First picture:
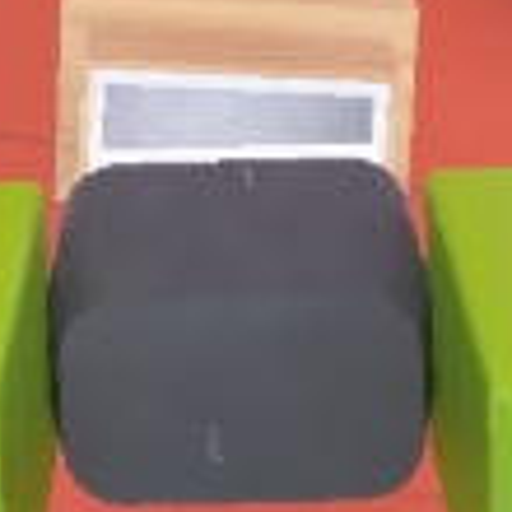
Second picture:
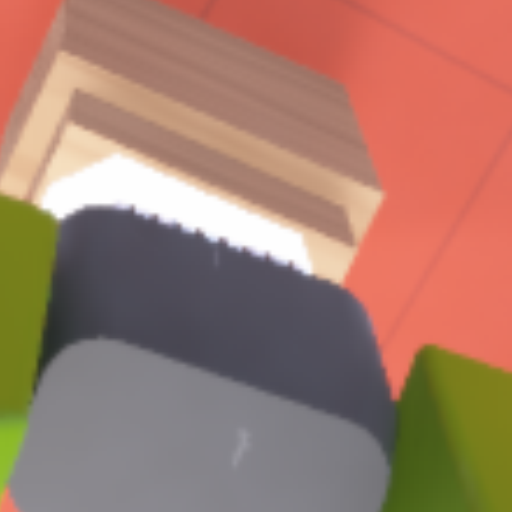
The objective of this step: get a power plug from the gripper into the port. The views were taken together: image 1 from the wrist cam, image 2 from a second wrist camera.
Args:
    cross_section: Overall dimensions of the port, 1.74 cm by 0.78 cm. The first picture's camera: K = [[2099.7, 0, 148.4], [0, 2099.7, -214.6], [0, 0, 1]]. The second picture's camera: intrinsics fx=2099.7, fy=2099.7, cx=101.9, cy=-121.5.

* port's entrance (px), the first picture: [236, 147]
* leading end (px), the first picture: [234, 205]
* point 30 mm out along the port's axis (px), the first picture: [244, 332]
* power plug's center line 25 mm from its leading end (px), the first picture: [240, 377]
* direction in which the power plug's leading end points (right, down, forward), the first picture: [0.03, -0.14, 0.99]
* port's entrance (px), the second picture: [179, 259]
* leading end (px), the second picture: [190, 286]
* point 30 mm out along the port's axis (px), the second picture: [183, 450]
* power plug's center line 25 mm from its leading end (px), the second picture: [196, 455]
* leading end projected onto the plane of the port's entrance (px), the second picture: [188, 245]
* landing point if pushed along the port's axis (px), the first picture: [233, 164]
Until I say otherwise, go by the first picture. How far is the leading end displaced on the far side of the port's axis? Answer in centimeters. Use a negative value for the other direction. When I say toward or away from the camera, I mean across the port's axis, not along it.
+0.1
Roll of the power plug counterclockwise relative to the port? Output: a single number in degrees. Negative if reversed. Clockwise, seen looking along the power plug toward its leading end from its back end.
+5
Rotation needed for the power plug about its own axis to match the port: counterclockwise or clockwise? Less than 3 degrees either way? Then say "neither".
clockwise
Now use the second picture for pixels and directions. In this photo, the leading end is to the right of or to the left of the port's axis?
right
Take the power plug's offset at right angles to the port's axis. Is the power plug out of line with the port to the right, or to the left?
right
